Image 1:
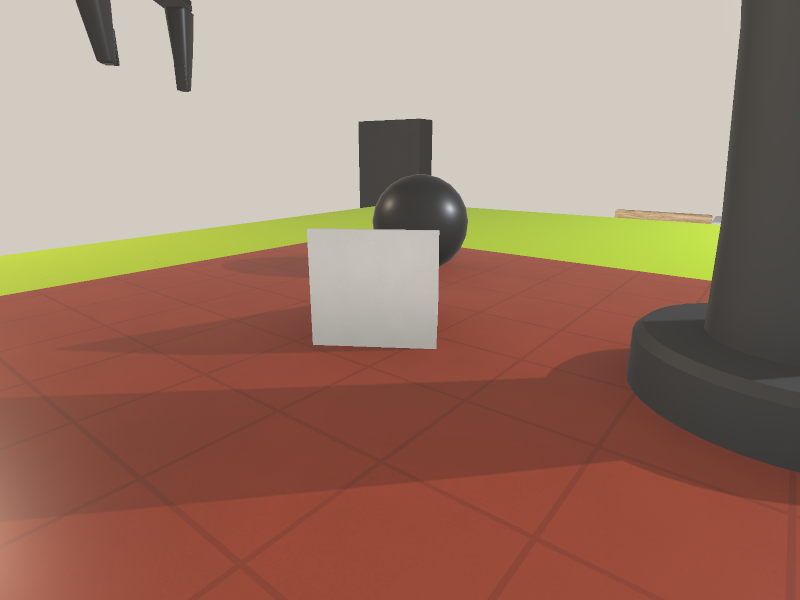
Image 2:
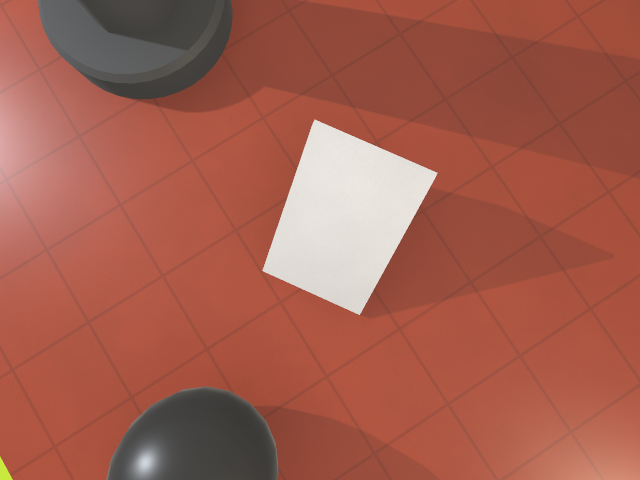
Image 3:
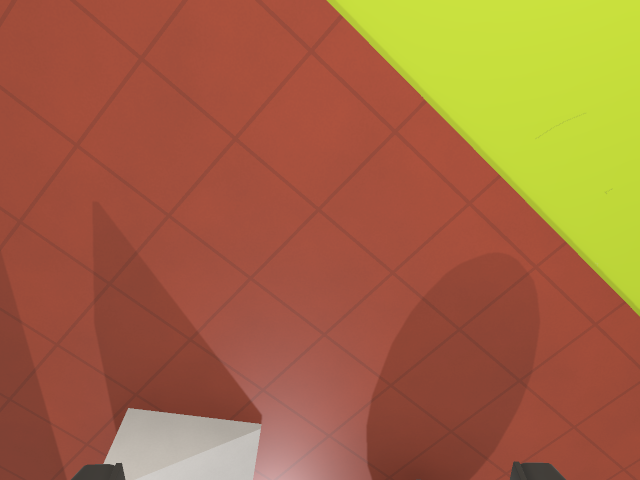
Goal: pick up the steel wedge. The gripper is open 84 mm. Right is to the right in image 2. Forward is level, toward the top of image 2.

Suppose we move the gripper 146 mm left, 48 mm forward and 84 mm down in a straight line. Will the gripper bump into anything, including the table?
Yes.
